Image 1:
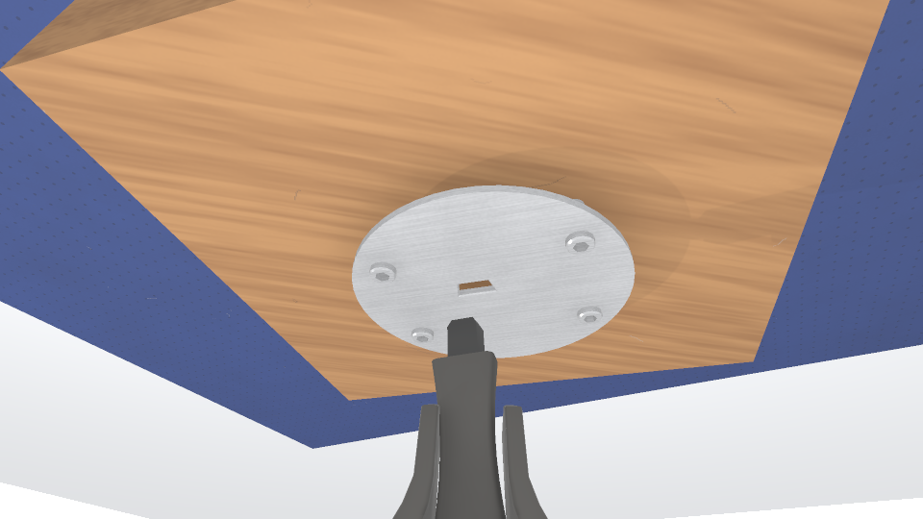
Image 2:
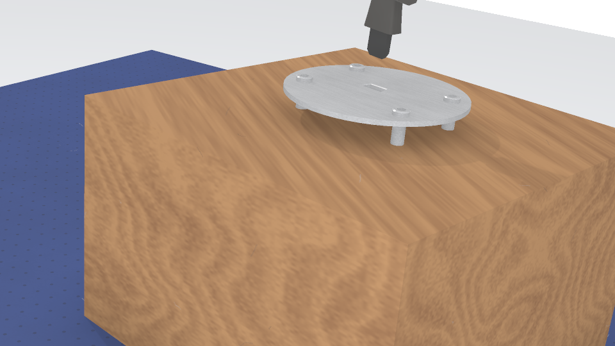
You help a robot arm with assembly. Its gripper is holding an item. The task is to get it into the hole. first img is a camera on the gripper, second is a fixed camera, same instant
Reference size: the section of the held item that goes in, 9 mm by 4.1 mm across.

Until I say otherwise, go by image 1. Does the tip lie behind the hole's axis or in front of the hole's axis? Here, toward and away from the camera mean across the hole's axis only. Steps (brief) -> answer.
Image 1: tip at [463, 321], hole at [475, 288]
Image 2: tip at [378, 56], hole at [374, 87]
Let g be the gap along the axis, d the offset away from image 1's camera, and s the offset to the right in image 1
s ≈ -3.0 mm
In image 1 it looks 8.3 mm out along the axis: 0.81 g + 0.58 d + 0.01 s = 8.3
In image 2 it looks 12.2 mm out along the axis: 0.96 g - 0.17 d - 0.22 s = 12.2
Solving: g = 11.7 mm, d = -1.9 mm
Answer: In front

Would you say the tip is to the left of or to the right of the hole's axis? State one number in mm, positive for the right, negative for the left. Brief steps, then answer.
Tip at [463, 321], hole at [475, 288]
Gap along the axis ≈ 11.7 mm
Pushed straight in, it lands at [464, 283]
Its miss has a component of 11.3 px to the left
Scale that way ≈ 3.8 px/mm
Offset = 11.3 / 3.8 = 3.0 mm
Answer: -3.0

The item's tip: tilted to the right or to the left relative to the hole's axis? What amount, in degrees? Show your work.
Tip at [463, 321]
30 mm back along its center line: [467, 443]
If it were straight, that would be at [460, 443]
The difference has a component of 6.9 px to the right
At about 4.76 px/mm, that's 6.9 / 4.76 = 1.4 mm
Its rear end leans asin(1.4 / 30) = 3° that way, so its tip points to the left
Answer: Left, 3°

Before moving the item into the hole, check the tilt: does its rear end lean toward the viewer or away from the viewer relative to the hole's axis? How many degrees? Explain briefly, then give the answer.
If it were straight, the item would be seen about 58° from end-on
It's seen about 57° from end-on
Its rear end leans 58 - 57 = 1° toward the viewer, so its tip points away from the viewer
Answer: Toward, 1°
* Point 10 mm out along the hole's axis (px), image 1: [475, 320]
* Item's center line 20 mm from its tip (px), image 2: [386, 7]
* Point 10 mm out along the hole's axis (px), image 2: [377, 62]
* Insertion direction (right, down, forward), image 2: [-0.09, 0.93, 0.37]
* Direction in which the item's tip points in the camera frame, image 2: [-0.13, 0.91, 0.40]
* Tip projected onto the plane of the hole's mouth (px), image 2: [374, 84]

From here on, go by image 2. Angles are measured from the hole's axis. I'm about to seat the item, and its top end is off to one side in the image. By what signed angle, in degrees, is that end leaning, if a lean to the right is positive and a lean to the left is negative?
2°
